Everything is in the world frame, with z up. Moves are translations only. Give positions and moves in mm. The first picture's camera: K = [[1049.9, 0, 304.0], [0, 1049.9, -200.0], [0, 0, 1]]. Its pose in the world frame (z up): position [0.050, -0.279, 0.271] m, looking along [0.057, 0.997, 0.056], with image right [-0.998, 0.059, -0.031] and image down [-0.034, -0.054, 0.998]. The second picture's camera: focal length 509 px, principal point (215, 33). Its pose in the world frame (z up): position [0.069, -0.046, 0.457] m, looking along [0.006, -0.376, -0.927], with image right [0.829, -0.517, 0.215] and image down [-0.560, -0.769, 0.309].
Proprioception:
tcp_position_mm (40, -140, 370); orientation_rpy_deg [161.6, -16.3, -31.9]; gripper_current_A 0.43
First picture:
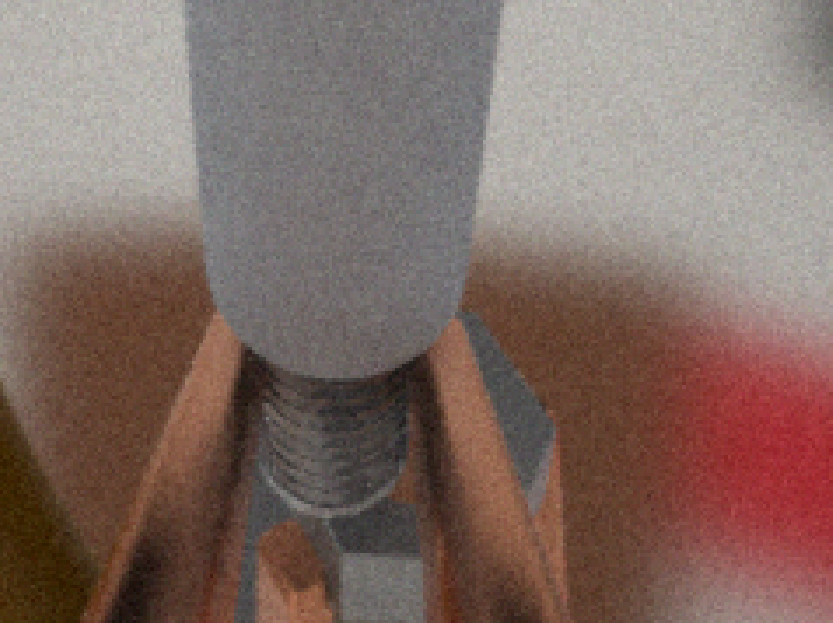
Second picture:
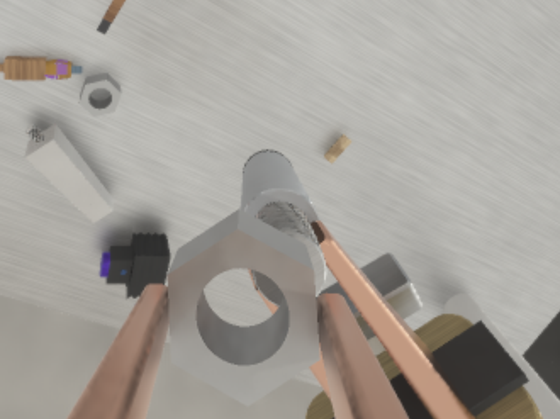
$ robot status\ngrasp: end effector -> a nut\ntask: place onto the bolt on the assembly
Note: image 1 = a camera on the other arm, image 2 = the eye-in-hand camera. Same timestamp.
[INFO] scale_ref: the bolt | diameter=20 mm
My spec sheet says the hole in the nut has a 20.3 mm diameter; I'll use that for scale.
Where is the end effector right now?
(40, -140, 370)
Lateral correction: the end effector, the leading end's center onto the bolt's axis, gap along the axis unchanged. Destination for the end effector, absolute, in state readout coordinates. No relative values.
(51, -144, 372)
